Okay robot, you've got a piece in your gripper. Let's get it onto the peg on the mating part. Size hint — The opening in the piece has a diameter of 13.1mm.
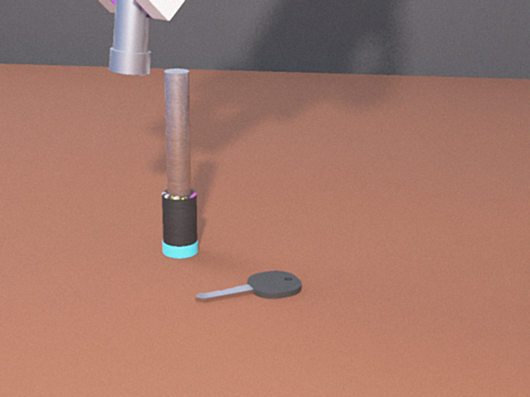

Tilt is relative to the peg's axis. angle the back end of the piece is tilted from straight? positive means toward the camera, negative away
-3°

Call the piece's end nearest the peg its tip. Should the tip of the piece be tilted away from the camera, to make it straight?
Yes

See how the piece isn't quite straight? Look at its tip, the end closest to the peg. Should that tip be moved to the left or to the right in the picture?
Right

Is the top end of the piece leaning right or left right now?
Right

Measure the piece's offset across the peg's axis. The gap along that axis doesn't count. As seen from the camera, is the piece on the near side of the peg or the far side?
near

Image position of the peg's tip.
[176, 71]

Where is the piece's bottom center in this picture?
[129, 72]

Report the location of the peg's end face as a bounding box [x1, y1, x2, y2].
[164, 68, 189, 73]

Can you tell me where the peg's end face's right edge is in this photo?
[189, 71]

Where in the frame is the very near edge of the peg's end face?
[177, 73]

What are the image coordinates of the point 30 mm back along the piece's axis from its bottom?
[133, 7]

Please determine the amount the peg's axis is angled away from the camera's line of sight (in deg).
78°

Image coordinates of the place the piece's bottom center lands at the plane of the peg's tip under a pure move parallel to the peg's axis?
[129, 77]
